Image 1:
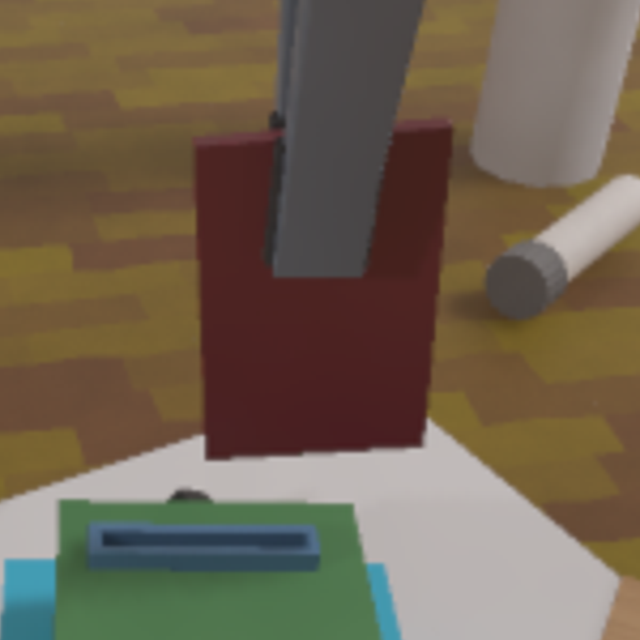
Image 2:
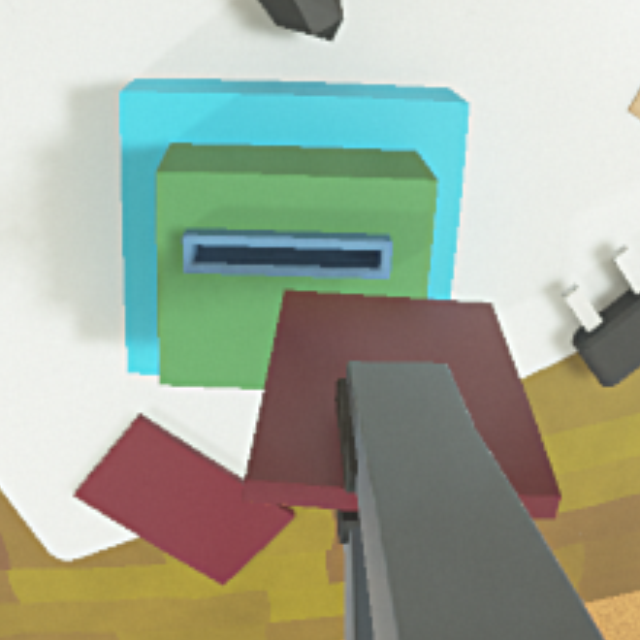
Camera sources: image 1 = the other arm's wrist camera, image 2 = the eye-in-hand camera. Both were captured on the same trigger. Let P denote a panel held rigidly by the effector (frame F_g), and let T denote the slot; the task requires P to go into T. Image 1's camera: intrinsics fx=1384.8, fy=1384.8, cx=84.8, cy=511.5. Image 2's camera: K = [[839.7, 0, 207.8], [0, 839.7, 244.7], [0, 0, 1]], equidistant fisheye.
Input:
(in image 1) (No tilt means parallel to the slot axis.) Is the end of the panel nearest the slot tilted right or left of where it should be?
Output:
right

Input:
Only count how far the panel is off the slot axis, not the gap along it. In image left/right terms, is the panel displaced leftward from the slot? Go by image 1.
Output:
No

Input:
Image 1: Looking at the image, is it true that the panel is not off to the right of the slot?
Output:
No

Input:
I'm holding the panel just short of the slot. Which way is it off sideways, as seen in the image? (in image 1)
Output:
Right.
